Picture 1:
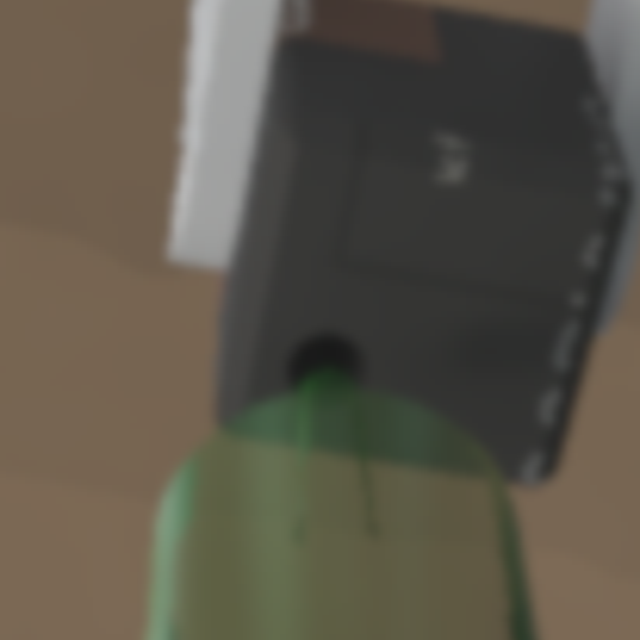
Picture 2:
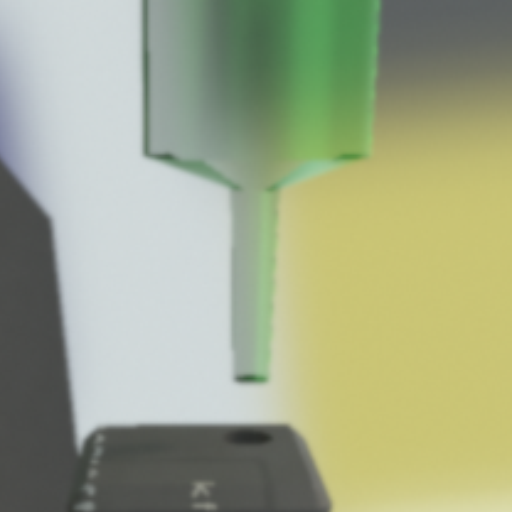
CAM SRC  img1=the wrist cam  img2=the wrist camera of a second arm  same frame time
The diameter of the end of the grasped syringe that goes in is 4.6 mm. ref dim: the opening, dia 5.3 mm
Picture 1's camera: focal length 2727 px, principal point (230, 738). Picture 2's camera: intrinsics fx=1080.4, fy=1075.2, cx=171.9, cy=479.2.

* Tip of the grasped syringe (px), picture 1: (329, 397)
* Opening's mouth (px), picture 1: (326, 370)
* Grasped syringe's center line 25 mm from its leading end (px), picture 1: (338, 587)
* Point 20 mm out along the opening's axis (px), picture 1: (333, 511)
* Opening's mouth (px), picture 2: (246, 437)
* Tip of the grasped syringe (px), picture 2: (250, 379)
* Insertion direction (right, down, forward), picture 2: [0.00, 0.95, 0.33]
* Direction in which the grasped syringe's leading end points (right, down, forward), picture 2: [0.00, 0.95, 0.33]
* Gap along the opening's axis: 6.4 mm
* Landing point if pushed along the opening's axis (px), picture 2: (249, 440)
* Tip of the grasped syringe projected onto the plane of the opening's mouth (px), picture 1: (327, 355)
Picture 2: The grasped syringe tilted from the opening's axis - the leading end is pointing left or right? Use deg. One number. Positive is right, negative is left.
0
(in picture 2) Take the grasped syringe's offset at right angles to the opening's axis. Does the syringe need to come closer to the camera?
No.
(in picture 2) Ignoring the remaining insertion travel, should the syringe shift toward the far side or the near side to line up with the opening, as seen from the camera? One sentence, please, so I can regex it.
It should shift toward the far side.
